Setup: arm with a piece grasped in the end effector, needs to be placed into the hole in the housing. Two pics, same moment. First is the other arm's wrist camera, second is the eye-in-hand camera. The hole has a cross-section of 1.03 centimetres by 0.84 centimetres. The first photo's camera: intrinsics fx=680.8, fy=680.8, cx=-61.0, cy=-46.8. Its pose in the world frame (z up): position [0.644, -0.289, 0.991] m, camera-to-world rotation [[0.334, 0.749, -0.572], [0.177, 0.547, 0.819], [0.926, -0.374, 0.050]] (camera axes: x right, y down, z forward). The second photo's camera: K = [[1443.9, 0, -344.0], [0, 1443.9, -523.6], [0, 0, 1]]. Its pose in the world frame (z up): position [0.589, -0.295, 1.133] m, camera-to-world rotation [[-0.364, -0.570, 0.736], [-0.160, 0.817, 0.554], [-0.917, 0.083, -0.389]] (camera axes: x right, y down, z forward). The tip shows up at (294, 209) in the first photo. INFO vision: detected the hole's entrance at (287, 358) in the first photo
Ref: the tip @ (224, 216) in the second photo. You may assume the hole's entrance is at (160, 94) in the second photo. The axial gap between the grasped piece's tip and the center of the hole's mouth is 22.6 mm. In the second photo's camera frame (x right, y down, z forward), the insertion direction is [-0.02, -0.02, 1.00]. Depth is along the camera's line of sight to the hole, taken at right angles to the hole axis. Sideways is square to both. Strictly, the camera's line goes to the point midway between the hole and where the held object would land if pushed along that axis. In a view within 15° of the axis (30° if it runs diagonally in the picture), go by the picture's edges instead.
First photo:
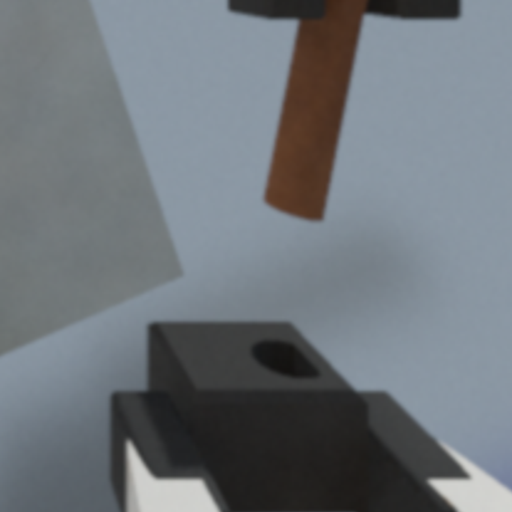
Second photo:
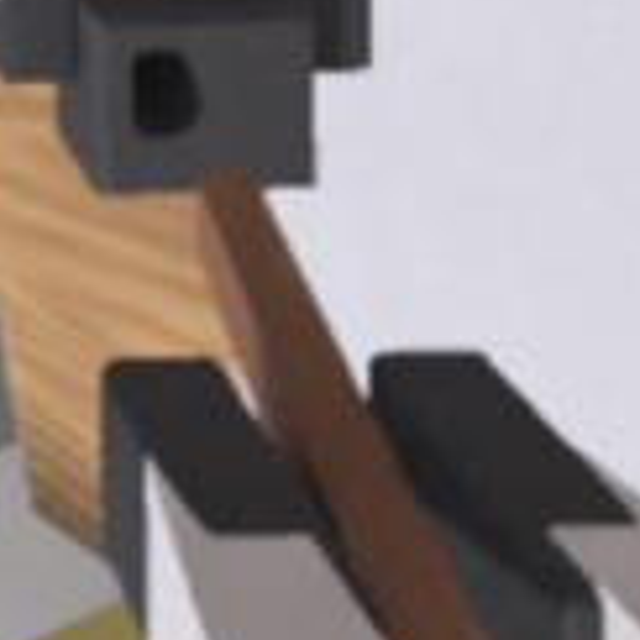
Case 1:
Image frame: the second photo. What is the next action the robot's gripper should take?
Swing the piece's tail end 8° right and 7° away from the camera, pivoting on its tip. Move the piece 2.8 mm right. Then push it straight in.
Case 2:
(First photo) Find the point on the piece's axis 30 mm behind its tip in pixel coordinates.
(330, 24)
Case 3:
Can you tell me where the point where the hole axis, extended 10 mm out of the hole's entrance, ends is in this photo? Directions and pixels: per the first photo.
(286, 294)
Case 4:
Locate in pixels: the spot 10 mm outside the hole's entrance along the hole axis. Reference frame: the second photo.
(194, 136)
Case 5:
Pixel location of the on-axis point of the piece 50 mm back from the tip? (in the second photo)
(395, 622)
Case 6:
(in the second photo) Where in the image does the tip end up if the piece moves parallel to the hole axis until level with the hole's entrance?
(142, 110)
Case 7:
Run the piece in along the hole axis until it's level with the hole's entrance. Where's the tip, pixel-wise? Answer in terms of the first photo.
(294, 351)
